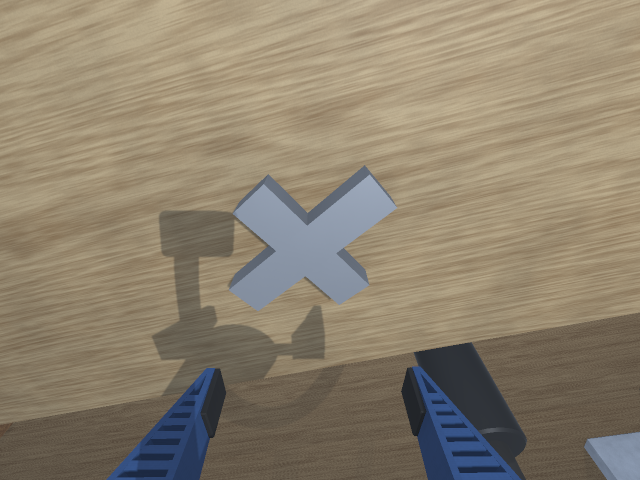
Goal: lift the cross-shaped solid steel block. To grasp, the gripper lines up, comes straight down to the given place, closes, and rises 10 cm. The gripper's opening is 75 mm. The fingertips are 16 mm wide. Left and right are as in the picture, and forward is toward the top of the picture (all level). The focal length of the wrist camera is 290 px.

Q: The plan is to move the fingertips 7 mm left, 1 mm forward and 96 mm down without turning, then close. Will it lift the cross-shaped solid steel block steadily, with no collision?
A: Yes

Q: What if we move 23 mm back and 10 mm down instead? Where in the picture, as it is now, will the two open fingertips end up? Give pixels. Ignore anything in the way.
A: (237, 391) and (391, 390)

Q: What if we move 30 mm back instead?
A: (234, 419) and (394, 418)

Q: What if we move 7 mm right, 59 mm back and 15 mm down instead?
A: (261, 421) and (393, 420)

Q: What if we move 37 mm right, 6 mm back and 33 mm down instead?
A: (314, 329) and (455, 328)
